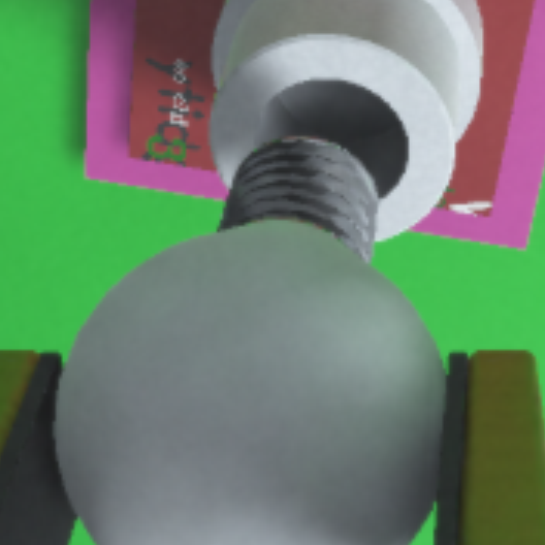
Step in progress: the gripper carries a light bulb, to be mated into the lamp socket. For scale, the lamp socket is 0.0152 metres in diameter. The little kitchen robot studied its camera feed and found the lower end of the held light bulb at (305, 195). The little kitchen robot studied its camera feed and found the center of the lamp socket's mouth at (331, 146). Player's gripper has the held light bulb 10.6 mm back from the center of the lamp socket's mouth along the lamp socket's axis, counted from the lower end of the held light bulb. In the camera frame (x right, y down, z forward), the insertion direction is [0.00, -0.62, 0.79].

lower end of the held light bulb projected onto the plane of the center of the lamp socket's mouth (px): (317, 137)
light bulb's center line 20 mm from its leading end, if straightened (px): (277, 325)
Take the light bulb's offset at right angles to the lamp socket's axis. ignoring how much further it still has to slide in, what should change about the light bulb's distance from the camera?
make it farther
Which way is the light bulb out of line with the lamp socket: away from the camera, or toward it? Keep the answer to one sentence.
It is out of line toward the camera.
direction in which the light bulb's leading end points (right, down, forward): [0.00, -0.63, 0.78]
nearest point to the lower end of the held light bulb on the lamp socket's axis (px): (320, 205)
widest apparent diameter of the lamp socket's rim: 156 px
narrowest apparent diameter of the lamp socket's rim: 131 px
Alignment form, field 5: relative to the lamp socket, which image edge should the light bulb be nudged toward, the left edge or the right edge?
Right edge
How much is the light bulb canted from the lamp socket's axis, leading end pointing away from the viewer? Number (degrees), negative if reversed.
-1
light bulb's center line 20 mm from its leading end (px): (277, 329)
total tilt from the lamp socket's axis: 1 deg
